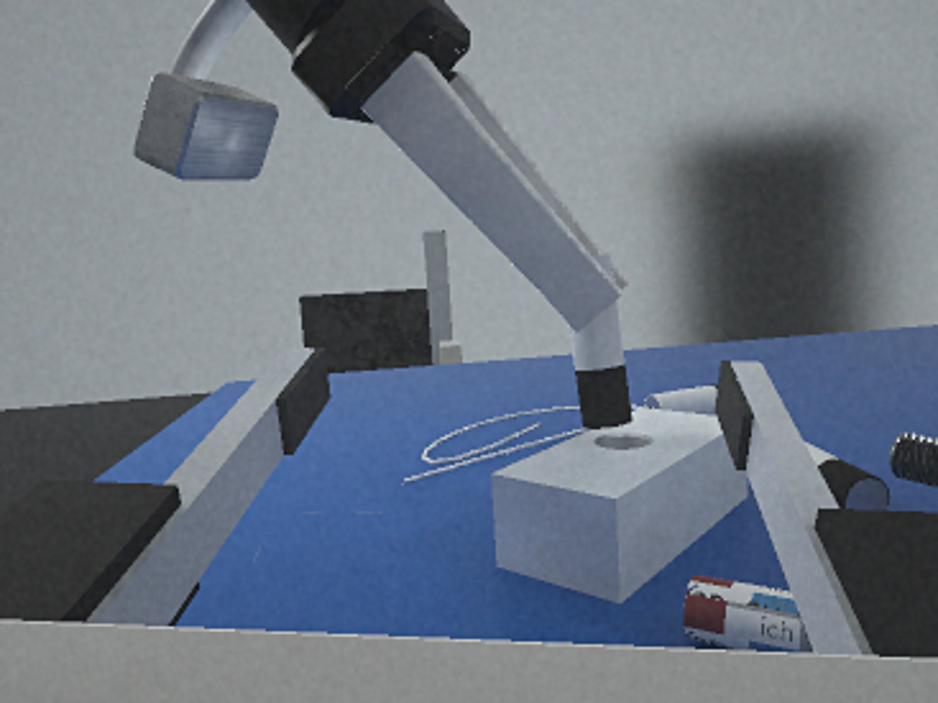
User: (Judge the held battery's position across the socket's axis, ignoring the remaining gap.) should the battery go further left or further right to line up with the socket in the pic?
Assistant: further right
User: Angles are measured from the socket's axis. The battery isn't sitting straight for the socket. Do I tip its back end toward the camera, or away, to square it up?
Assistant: Toward
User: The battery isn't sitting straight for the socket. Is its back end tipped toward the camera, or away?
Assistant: Away
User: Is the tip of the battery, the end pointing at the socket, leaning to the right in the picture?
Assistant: Yes
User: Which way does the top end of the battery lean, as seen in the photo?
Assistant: Left
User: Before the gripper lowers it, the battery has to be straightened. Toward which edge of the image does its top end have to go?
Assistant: Right
